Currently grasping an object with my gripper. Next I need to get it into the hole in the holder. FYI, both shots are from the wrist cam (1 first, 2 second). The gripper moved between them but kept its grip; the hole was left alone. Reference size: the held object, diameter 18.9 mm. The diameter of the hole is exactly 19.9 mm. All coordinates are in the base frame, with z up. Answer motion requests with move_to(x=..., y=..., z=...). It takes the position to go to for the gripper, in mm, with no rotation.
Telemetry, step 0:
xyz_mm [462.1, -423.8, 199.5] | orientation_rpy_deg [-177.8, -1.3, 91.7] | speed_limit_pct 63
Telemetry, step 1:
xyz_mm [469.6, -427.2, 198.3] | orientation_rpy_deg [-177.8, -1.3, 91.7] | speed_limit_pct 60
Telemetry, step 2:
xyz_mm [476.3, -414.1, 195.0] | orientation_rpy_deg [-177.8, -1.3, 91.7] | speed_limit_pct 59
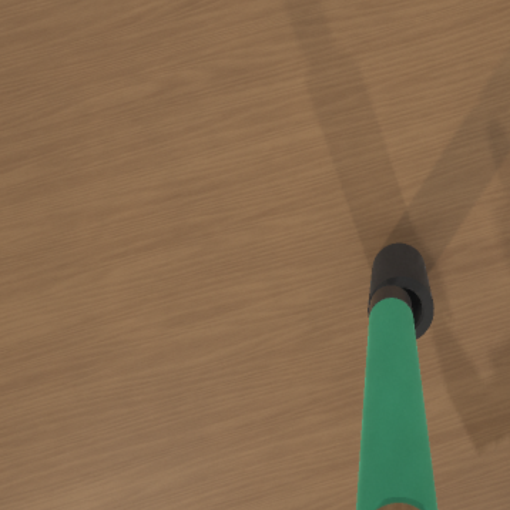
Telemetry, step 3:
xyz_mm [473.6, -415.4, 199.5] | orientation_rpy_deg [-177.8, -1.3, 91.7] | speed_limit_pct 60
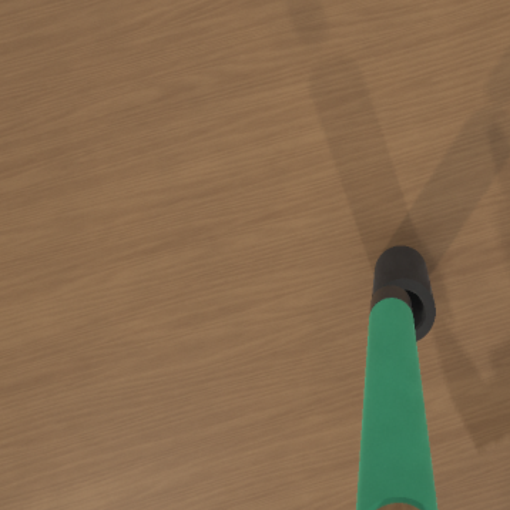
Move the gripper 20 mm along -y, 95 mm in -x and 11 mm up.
move_to(x=378.6, y=-435.4, z=210.5)

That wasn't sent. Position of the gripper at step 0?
[462.1, -423.8, 199.5]
